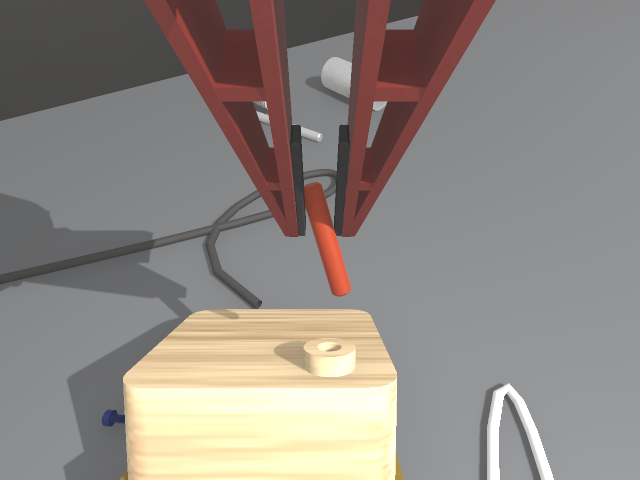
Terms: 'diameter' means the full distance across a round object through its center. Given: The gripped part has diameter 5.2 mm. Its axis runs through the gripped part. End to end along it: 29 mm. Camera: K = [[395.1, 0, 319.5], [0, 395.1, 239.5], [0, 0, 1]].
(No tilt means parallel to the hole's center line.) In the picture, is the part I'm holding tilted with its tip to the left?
No

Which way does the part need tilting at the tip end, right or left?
Left

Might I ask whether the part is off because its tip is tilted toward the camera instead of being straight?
No

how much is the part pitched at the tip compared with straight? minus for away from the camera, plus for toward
-14°

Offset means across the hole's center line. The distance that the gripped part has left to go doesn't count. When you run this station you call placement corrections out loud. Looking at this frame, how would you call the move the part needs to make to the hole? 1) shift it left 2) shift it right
1

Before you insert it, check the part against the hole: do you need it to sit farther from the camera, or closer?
Farther
